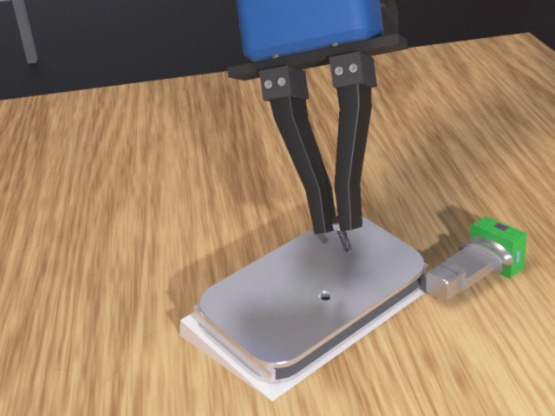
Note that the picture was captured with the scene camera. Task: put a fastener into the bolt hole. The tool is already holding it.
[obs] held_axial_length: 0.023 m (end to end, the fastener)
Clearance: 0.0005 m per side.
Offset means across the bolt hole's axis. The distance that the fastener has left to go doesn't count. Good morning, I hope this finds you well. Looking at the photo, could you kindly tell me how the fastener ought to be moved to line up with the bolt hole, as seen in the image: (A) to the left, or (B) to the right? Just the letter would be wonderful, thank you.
A

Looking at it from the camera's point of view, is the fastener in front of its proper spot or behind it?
behind

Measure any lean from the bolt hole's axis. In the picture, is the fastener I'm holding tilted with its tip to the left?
No
